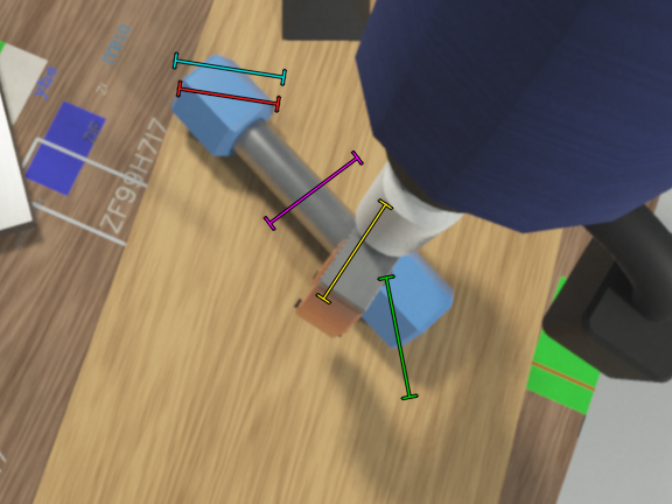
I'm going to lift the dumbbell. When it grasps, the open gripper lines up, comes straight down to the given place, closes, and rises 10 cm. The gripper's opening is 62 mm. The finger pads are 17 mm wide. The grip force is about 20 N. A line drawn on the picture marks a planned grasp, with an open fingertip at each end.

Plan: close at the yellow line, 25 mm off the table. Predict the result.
It slips out of the fingers as they lift.
